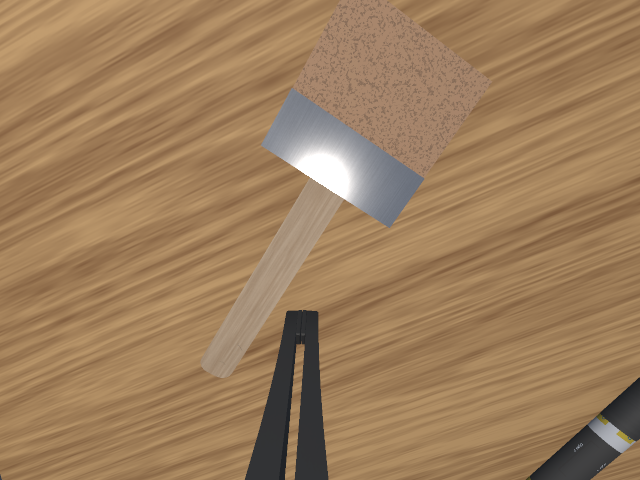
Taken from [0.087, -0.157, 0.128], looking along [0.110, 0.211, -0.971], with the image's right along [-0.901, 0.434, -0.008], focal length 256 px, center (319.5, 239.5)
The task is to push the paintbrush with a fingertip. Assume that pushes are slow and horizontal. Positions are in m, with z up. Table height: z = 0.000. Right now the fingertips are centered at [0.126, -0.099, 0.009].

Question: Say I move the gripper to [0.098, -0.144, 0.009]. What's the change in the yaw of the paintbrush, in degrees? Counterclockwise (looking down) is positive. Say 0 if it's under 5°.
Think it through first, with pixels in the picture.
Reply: The push goes from [302, 314] to [312, 213].
In the picture, it goes mostly up.
The center of mass is at [331, 181].
The push's line passes left of the center of mass.
Pushing up, left of the center of mass, turns it clockwise.
Answer: -14
